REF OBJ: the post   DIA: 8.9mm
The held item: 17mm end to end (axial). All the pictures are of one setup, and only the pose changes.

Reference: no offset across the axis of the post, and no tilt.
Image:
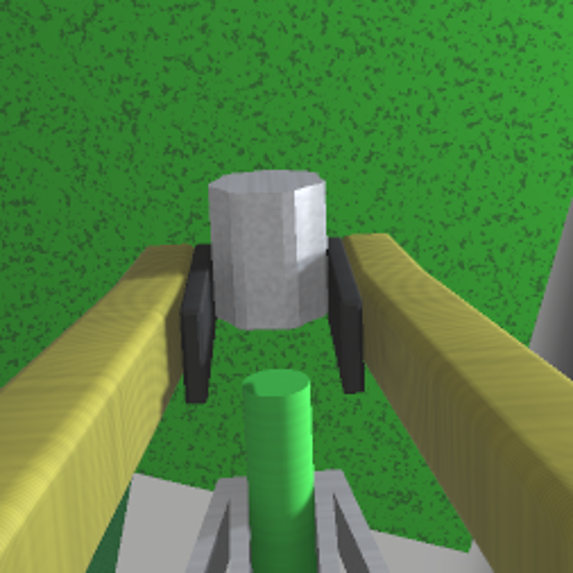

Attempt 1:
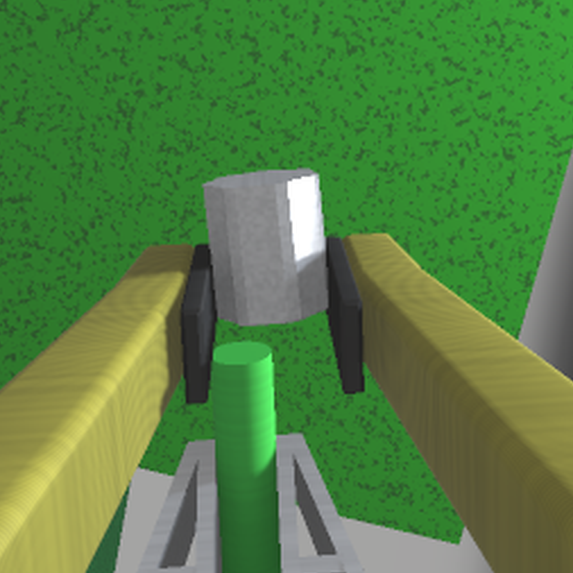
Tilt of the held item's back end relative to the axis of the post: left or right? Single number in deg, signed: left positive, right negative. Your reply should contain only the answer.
3
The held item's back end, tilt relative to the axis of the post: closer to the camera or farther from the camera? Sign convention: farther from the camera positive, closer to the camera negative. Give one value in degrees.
4
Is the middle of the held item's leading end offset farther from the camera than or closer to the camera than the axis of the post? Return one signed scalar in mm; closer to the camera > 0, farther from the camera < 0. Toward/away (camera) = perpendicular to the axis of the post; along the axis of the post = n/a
12.4
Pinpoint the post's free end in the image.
[240, 352]
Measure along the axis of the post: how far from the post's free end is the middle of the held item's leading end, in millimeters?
10.5 mm
